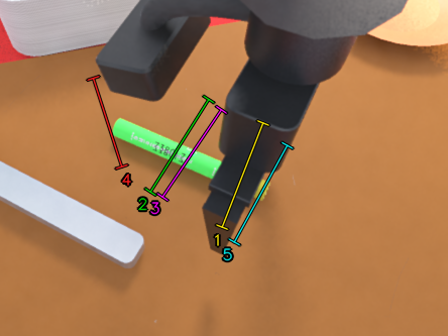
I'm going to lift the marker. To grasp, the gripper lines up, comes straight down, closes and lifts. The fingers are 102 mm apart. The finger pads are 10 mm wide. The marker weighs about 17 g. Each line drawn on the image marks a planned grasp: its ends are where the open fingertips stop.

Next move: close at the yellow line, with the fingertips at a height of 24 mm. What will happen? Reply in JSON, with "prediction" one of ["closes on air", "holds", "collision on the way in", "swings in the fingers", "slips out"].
{"prediction": "closes on air"}
